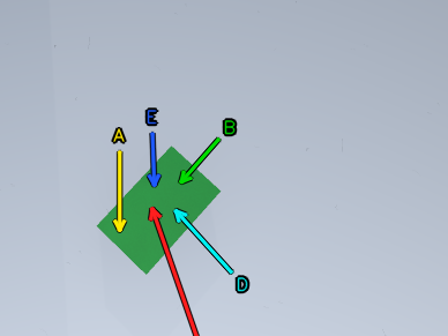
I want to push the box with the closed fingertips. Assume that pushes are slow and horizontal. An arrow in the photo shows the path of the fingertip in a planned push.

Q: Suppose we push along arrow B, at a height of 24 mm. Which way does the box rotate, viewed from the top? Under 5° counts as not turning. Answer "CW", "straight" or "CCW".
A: straight
